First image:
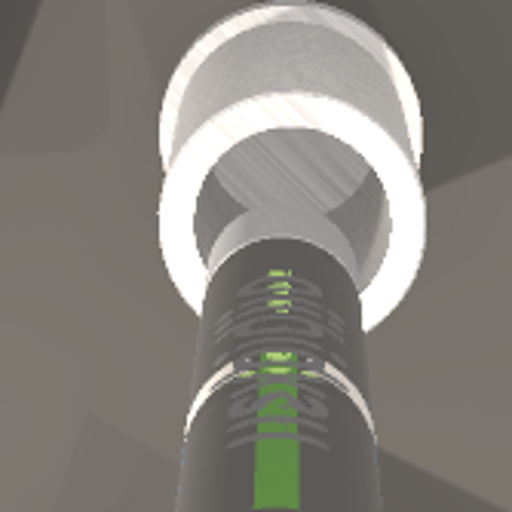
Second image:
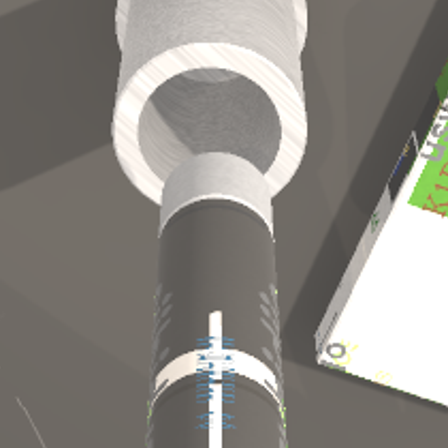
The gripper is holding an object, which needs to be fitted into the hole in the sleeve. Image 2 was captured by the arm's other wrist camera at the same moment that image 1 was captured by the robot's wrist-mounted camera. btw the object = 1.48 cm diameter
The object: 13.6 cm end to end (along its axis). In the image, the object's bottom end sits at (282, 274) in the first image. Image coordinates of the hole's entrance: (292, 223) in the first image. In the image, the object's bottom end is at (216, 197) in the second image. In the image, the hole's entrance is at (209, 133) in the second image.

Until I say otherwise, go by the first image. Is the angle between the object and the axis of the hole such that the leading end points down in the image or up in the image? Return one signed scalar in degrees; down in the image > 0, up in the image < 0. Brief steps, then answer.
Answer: Leading end at (282, 274)
50 mm back along its center line: (279, 455)
If it were straight, that would be at (282, 458)
The difference has a component of 2.9 px up in the image
At about 12.68 px/mm, that's 2.9 / 12.68 = 0.2 mm
Its rear end leans asin(0.2 / 50) = 0° that way
Answer: 0
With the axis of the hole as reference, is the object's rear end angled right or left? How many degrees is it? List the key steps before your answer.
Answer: Leading end at (282, 274)
50 mm back along its center line: (279, 455)
If it were straight, that would be at (282, 458)
The difference has a component of 3.2 px left
At about 13.09 px/mm, that's 3.2 / 13.09 = 0.2 mm
Its rear end leans asin(0.2 / 50) = 0° that way
Answer: 0°
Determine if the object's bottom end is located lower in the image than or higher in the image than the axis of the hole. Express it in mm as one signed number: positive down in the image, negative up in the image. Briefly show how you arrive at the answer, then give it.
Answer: Leading end at (282, 274), hole at (292, 223)
Gap along the axis ≈ 19.5 mm
Pushed straight in, it lands at (282, 223)
Its miss has a component of 0.7 px up in the image
Scale that way ≈ 9.27 px/mm
Offset = 0.7 / 9.27 = 0.1 mm
Answer: -0.1
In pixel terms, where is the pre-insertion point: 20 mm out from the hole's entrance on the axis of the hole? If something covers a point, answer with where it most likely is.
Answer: (293, 277)
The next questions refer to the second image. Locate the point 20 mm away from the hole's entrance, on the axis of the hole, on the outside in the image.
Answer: (208, 199)
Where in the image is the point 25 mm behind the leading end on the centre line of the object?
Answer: (216, 296)
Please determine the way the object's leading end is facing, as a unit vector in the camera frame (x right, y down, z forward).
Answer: [0.04, -0.43, 0.90]
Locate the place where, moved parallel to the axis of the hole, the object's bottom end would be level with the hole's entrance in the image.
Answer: (216, 134)
